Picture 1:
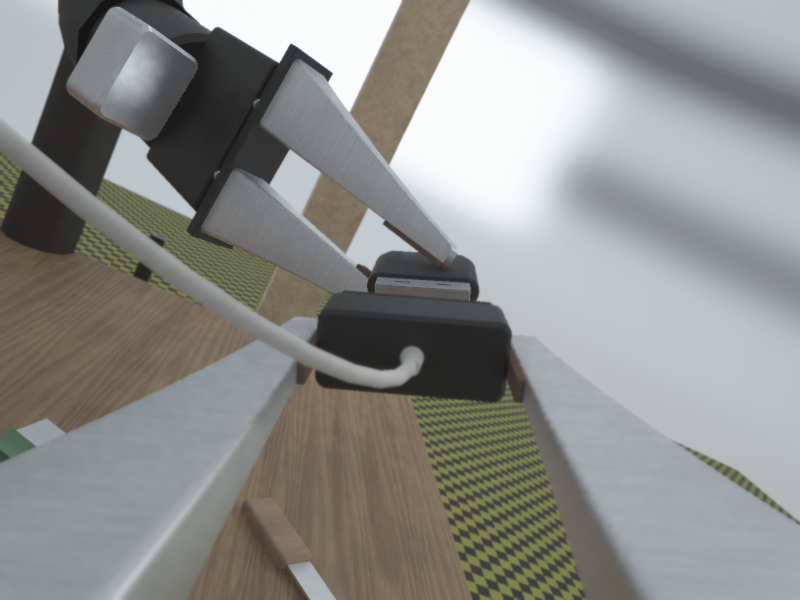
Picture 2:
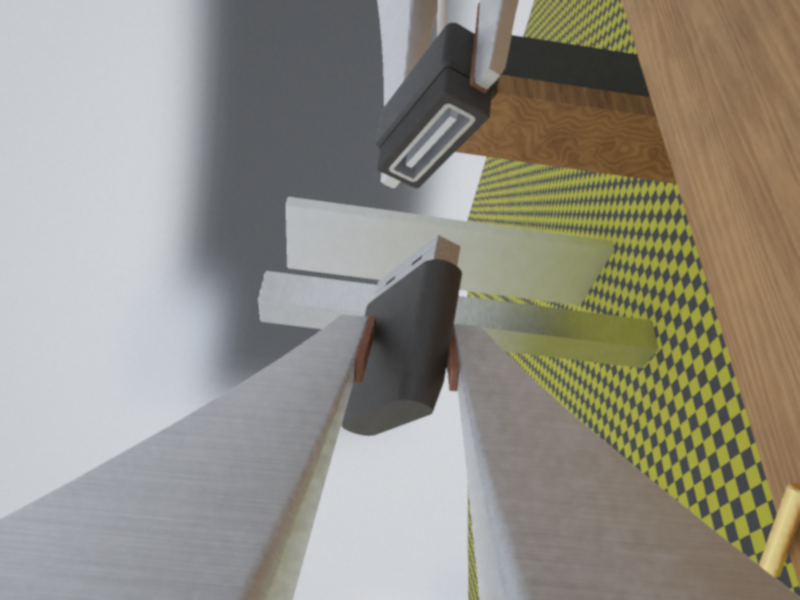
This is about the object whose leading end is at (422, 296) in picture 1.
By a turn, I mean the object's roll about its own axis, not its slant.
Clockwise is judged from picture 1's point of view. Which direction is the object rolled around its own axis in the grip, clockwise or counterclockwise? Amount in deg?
Counterclockwise, 29 deg
